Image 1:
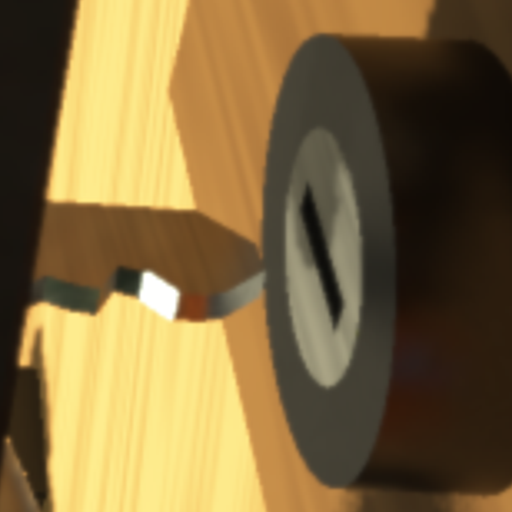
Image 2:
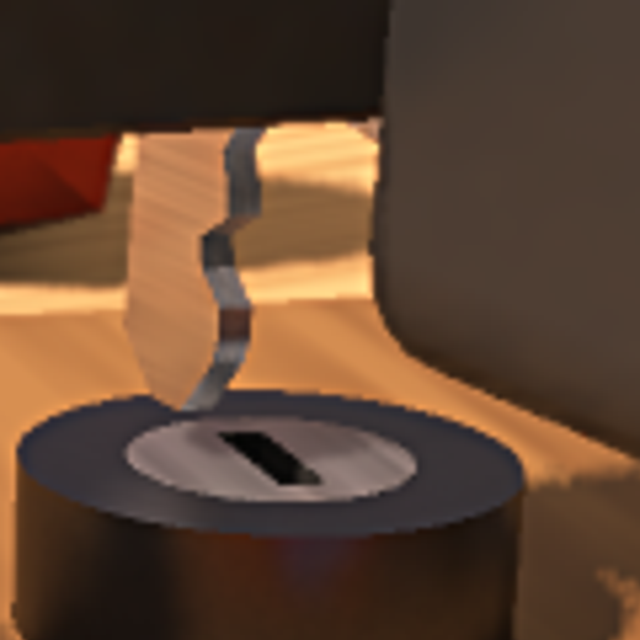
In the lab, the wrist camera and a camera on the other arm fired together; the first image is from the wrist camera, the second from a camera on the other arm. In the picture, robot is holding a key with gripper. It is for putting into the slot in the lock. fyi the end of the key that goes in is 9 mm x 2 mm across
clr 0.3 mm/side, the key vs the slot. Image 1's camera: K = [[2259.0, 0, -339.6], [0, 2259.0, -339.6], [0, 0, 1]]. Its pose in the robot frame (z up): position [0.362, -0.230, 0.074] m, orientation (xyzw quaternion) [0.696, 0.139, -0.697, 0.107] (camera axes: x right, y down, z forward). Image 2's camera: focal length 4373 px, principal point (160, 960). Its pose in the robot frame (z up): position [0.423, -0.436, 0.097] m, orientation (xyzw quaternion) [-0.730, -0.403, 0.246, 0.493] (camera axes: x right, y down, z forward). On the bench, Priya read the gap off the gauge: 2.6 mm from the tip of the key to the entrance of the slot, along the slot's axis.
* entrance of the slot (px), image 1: (322, 255)
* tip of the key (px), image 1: (257, 269)
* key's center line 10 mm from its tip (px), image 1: (97, 259)
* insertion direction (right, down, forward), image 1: [1.00, 0.05, 0.01]
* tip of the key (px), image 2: (181, 402)
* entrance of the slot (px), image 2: (271, 459)
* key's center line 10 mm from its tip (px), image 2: (196, 210)
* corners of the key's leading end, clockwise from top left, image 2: (151, 397), (184, 393), (212, 407), (179, 410)
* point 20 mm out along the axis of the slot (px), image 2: (290, 71)
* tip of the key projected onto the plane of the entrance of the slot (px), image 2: (179, 451)
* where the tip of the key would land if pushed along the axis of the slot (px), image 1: (299, 271)

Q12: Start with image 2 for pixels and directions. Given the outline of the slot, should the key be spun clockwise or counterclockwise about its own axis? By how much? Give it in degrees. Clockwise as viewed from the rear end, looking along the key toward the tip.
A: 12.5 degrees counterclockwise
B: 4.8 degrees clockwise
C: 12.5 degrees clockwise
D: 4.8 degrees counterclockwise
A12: C

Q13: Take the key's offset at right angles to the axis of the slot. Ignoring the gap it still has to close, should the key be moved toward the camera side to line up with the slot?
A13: Yes

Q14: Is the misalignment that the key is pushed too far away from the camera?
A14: Yes

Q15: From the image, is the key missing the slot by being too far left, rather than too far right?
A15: Yes

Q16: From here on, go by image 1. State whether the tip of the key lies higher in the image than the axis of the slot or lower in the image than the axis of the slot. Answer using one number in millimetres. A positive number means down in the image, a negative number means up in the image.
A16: +1.0

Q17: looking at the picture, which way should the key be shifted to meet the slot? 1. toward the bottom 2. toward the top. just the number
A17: 2
